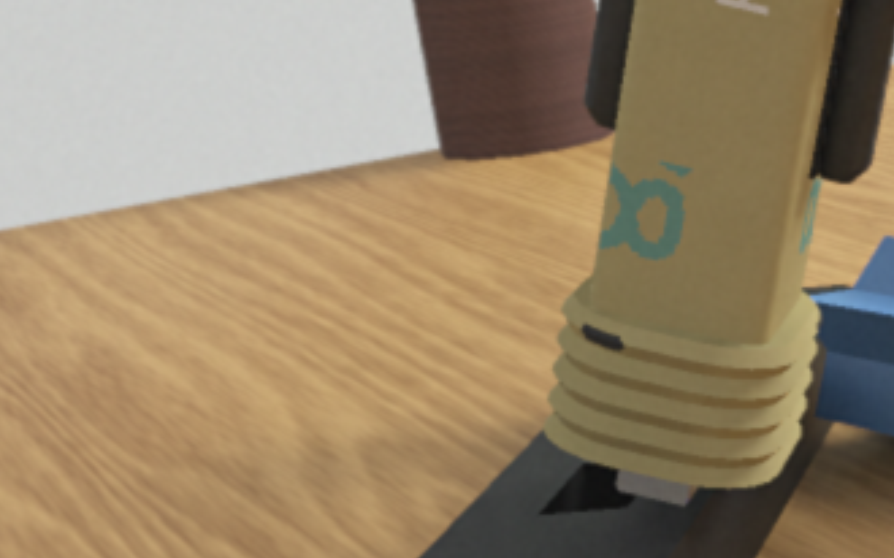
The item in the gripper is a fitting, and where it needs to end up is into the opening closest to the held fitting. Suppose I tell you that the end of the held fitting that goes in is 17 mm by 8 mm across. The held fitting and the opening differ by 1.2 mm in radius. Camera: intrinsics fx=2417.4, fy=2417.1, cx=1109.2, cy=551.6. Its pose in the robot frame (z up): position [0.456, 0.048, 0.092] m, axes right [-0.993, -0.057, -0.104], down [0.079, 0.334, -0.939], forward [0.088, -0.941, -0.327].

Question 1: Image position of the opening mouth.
x=604, y=485
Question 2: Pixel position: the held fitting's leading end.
x=668, y=475
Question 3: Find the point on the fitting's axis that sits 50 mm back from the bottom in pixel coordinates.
x=742, y=44
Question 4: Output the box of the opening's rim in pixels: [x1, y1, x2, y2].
[537, 456, 667, 515]
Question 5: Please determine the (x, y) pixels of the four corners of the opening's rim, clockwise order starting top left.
x=582, y=463, x=667, y=456, x=627, y=507, x=537, y=515
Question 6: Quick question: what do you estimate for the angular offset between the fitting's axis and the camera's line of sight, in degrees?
69°
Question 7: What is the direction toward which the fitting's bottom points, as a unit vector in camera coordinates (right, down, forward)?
[-0.22, 0.91, 0.35]
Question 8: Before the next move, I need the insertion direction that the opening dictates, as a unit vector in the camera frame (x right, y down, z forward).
[0.10, 0.94, 0.33]
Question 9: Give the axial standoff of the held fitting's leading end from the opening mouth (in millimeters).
1.5 mm
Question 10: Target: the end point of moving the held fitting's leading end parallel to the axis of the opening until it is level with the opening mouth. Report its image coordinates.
x=670, y=487
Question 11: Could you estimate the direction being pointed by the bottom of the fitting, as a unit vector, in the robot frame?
[0.32, -0.01, -0.95]
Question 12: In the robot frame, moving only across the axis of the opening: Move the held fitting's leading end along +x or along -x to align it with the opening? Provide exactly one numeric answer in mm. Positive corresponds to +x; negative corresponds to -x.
+8.6
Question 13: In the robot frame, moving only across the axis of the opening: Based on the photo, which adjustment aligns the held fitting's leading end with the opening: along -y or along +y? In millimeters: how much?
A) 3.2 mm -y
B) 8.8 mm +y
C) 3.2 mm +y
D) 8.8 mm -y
A
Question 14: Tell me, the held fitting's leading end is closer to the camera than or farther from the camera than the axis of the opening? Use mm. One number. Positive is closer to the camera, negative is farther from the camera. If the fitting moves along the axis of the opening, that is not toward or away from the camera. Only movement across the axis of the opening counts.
+5.5
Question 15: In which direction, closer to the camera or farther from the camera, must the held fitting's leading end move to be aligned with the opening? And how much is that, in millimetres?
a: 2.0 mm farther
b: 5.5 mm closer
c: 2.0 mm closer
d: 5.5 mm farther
d
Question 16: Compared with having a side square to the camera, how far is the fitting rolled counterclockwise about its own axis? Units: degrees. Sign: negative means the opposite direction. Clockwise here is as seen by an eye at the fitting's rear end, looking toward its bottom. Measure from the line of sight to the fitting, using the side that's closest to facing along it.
-10
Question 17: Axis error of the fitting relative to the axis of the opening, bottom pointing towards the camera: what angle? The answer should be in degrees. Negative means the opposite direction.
-6
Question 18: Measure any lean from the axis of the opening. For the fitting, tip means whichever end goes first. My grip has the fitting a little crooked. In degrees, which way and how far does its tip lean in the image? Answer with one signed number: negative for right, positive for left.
18°
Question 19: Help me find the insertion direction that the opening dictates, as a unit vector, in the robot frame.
[0.00, 0.00, -1.00]
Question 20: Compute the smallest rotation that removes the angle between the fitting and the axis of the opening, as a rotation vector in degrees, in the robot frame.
[1, 19, 0]
